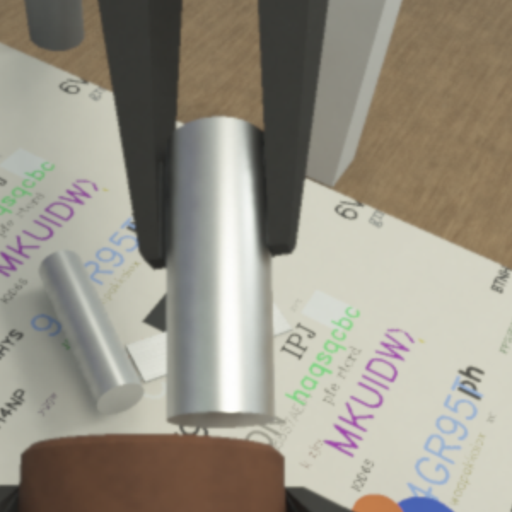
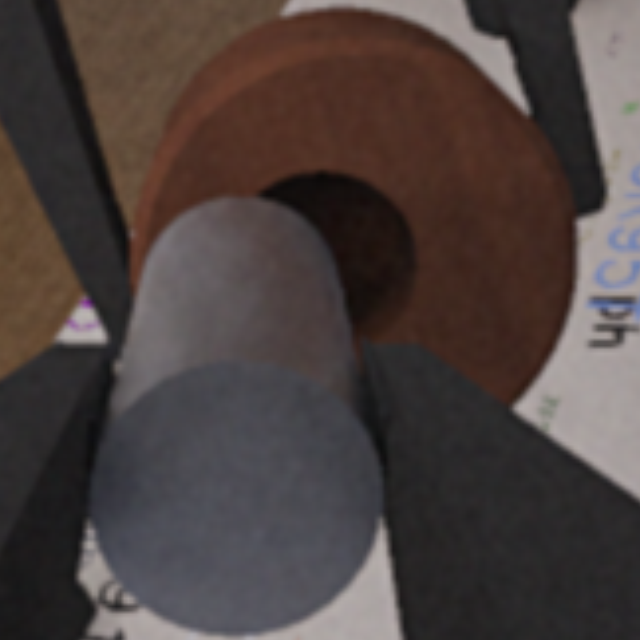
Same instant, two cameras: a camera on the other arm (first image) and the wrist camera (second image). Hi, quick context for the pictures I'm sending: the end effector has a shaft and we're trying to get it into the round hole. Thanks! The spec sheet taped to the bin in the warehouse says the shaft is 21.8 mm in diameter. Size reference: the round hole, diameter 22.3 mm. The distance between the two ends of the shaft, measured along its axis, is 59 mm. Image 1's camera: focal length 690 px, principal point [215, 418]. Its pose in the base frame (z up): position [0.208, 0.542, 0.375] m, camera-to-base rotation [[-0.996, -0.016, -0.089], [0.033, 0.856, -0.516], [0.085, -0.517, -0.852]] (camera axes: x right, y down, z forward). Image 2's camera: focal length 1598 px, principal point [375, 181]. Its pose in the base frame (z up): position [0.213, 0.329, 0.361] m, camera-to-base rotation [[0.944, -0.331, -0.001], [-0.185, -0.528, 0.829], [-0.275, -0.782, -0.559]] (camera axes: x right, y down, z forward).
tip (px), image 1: [220, 420]
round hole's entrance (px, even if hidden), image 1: [175, 449]
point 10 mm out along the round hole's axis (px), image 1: [175, 400]
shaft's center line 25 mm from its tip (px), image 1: [219, 300]
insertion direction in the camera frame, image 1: [0.00, 0.99, -0.16]
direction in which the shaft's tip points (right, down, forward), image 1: [0.01, 0.99, -0.16]
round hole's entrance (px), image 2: [320, 266]
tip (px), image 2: [240, 293]
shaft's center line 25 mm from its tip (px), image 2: [239, 362]
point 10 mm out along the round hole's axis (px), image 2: [323, 289]
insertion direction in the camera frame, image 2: [-0.07, -0.20, 0.98]
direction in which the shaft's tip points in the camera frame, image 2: [-0.08, -0.19, 0.98]
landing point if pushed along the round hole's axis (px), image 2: [241, 279]
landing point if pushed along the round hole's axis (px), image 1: [220, 449]

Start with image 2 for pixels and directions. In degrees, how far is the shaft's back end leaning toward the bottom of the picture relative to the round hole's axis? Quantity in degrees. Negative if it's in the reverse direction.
0

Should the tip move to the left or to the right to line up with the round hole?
right

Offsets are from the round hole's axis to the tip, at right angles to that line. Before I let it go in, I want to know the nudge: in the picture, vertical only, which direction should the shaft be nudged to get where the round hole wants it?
Up

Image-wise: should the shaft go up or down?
Up

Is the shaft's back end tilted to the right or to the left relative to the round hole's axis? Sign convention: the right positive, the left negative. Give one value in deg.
1
